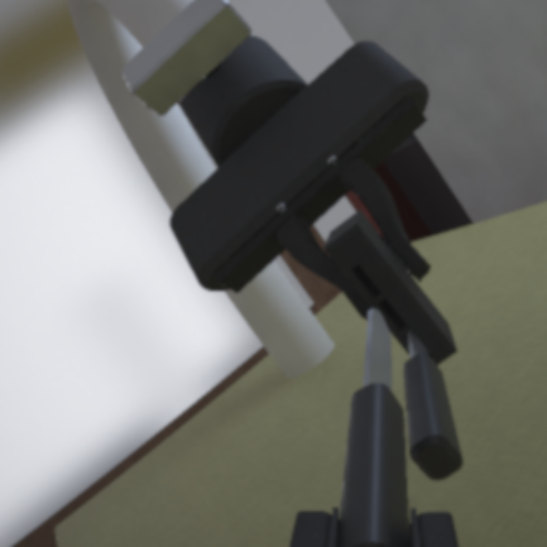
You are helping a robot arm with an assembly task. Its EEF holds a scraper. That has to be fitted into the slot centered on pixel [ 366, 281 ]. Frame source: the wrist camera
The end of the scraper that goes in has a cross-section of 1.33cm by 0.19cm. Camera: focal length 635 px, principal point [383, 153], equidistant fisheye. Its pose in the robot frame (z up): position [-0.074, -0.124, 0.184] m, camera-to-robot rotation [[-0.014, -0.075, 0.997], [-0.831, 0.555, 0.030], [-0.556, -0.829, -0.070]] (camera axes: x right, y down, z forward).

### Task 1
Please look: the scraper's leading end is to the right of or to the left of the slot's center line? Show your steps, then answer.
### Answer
Tip at [380, 315], slot at [366, 281]
Gap along the axis ≈ 21.8 mm
Pushed straight in, it lands at [380, 298]
Its miss has a component of 14.6 px to the right
Scale that way ≈ 2.5 px/mm
Offset = 14.6 / 2.5 = 5.8 mm
=> right

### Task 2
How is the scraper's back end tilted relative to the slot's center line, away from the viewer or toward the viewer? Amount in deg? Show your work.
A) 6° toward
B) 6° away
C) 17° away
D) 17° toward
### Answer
If it were straight, the scraper would be seen about 18° from end-on
It's seen about 24° from end-on
Its back end leans 24 - 18 = 6° away from the viewer, so its tip points toward the viewer
=> B

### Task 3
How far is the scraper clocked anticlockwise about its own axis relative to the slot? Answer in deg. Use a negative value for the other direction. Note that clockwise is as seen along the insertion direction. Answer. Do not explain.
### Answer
-8

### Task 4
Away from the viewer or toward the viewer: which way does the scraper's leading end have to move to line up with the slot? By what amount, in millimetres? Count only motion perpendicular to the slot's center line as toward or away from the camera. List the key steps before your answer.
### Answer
Tip at [380, 315], slot at [366, 281]
Gap along the axis ≈ 21.8 mm
Pushed straight in, it lands at [380, 298]
Its miss has a component of 16.5 px away from the viewer
Scale that way ≈ 2.38 px/mm
Offset = 16.5 / 2.38 = 6.9 mm
=> toward, 6.9 mm

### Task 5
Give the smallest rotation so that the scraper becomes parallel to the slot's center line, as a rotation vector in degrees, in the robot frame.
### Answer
[0, 4, 3]

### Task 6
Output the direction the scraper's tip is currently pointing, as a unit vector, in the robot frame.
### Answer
[1.00, -0.06, 0.06]

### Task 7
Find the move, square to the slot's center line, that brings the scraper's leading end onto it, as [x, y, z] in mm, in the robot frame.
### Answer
[0.2, 0.6, 9.0]

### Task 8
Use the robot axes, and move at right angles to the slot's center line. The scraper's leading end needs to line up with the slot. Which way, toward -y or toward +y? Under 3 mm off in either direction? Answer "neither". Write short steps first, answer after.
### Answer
Move to the right ≈ -5.8 mm, along [-0.01, -0.80, -0.59]
Move away from the viewer ≈ -6.9 mm, along [-0.01, 0.59, -0.80]
y: -5.8 × -0.8 + -6.9 × 0.59 = 0.6 mm
=> neither

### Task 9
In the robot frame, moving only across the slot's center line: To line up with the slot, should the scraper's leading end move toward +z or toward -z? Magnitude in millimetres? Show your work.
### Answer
Move to the right ≈ -5.8 mm, along [-0.01, -0.80, -0.59]
Move away from the viewer ≈ -6.9 mm, along [-0.01, 0.59, -0.80]
z: -5.8 × -0.59 + -6.9 × -0.8 = 8.9 mm
=> +z, 8.9 mm
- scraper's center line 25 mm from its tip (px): [379, 345]
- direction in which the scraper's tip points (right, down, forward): [0.00, -0.16, 0.99]
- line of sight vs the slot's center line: 15°
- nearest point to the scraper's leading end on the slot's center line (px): [365, 296]
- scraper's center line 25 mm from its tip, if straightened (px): [380, 338]
